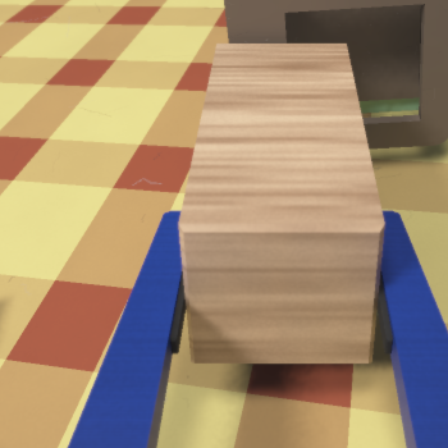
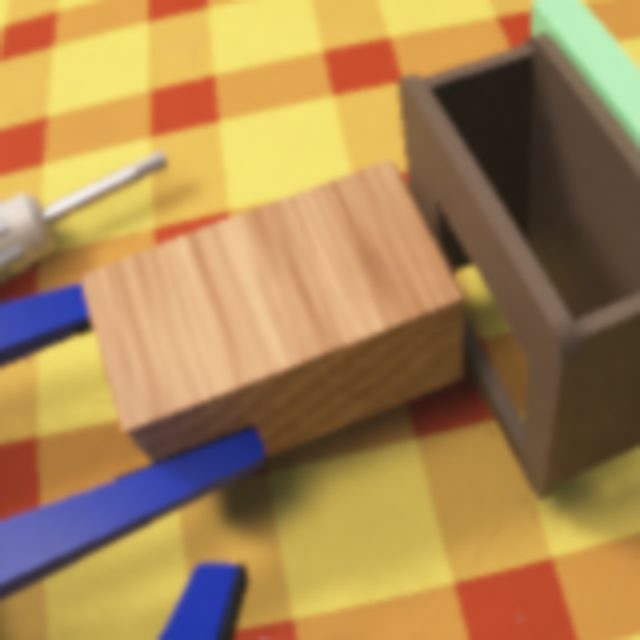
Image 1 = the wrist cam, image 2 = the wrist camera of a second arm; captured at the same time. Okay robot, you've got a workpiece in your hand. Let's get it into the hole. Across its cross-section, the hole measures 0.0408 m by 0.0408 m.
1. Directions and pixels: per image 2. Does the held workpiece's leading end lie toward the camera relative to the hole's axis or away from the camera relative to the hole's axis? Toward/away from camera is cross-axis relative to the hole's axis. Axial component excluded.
Away

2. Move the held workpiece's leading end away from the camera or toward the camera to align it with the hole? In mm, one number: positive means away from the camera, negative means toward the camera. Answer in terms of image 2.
-18.2

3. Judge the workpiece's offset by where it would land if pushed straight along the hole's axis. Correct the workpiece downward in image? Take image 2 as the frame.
Yes

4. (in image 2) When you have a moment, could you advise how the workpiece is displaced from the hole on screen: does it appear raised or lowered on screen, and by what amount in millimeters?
Raised, 16.1 mm

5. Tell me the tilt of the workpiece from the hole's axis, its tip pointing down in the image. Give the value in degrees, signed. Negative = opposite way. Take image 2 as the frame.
0

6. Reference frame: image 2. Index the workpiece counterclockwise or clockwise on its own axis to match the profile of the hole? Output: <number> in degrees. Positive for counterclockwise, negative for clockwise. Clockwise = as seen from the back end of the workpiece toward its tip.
4
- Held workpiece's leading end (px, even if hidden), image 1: [281, 96]
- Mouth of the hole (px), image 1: [355, 69]
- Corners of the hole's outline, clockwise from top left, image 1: [284, 12], [424, 4], [420, 120], [292, 127]
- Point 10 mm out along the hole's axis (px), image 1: [359, 86]
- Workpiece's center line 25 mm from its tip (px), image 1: [281, 147]
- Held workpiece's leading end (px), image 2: [430, 270]
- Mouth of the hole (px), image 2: [480, 331]
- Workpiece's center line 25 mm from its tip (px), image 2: [327, 310]
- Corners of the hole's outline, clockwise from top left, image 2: [436, 199], [528, 362], [522, 452], [445, 307]
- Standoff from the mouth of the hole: 1.7 mm
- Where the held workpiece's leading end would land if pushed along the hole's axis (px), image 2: [437, 268]
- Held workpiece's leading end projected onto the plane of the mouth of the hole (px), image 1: [281, 93]

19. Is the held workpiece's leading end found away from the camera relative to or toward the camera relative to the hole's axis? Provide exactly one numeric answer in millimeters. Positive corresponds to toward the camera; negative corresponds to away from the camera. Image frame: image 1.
-6.2

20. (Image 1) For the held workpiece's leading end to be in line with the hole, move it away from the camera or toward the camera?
Toward

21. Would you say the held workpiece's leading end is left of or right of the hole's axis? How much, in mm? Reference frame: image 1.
23.5 mm left

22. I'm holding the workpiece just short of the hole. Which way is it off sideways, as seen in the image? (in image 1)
Left.
